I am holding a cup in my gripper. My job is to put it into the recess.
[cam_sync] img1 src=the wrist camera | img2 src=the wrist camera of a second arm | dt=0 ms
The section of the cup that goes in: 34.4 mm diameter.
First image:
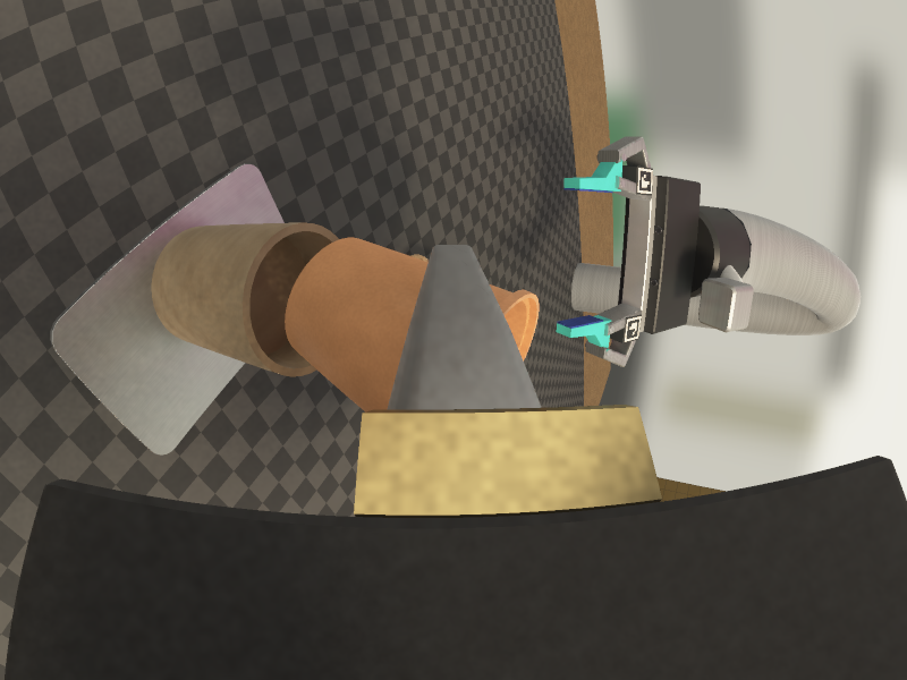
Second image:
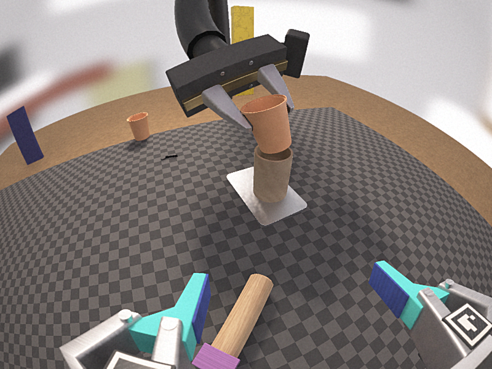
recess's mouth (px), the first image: (305, 300)
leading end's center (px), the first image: (334, 298)
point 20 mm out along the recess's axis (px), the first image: (359, 309)
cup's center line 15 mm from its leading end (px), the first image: (376, 323)
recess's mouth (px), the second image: (273, 151)
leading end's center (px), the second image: (275, 144)
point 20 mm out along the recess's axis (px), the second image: (275, 134)
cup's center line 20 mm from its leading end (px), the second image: (270, 128)
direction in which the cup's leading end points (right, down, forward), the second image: [0.31, 0.74, 0.60]
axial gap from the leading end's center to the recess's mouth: 9.5 mm
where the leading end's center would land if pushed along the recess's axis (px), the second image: (275, 152)
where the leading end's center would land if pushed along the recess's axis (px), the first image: (310, 295)
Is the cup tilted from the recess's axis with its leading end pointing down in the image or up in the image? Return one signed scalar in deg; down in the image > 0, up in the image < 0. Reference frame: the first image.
-17.5
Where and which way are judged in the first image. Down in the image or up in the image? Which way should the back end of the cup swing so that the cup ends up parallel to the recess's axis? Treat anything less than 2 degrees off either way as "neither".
up
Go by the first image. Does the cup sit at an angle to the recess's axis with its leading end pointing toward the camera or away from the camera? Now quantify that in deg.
toward, 5.5 degrees
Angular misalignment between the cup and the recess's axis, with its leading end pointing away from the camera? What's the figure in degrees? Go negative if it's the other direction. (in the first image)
-5.5
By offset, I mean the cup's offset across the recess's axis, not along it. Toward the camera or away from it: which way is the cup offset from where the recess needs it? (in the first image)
Away
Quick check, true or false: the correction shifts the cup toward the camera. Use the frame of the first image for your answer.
True
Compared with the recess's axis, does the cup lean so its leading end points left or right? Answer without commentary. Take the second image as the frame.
right
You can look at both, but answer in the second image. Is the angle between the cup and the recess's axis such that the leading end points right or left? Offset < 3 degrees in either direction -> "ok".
right
